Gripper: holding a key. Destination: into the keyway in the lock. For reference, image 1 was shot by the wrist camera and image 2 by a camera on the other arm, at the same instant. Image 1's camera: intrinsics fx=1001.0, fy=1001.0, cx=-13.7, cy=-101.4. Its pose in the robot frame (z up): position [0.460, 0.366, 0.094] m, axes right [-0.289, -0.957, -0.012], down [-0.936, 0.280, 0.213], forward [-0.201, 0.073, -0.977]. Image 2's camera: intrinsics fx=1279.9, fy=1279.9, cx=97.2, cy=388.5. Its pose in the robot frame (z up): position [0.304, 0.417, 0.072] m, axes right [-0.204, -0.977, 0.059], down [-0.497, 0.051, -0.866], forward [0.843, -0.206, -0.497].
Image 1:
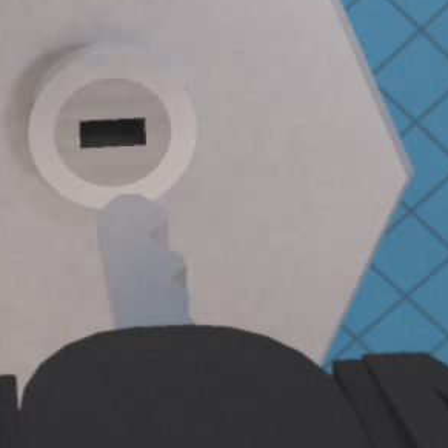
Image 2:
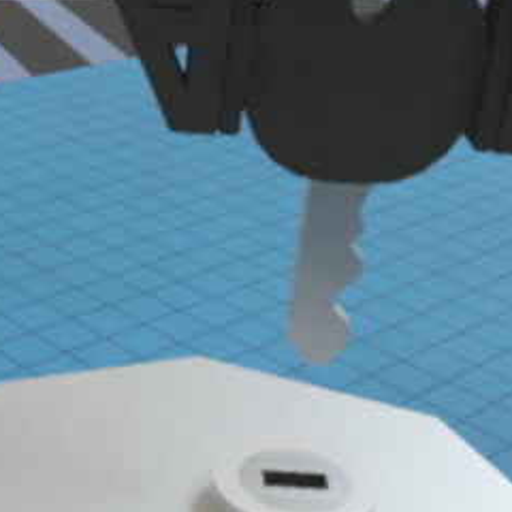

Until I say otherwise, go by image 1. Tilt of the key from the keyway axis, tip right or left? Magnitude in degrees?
0.1° right
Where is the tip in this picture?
[129, 206]
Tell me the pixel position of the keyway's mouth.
[112, 132]
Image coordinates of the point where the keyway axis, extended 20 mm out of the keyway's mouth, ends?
[138, 235]
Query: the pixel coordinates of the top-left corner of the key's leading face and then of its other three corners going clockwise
[118, 194], [139, 193], [139, 218], [118, 219]
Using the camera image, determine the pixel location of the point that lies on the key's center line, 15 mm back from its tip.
[153, 308]
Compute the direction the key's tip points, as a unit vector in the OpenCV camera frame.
[0.01, -0.21, 0.98]
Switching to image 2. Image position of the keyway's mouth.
[295, 480]
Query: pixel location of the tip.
[313, 358]
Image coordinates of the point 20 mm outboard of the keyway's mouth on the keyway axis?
[322, 314]
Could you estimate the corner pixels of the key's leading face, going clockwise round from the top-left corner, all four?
[302, 352], [321, 353], [324, 365], [305, 364]
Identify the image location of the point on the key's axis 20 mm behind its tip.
[343, 172]
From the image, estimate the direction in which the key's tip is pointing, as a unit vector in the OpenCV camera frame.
[-0.06, 0.87, 0.50]
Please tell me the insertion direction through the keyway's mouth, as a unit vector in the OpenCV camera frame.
[-0.06, 0.87, 0.50]
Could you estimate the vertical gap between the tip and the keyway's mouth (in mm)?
15
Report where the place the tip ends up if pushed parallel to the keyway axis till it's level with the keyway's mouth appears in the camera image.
[293, 480]
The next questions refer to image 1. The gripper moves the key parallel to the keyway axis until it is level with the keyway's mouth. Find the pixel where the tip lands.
[111, 133]
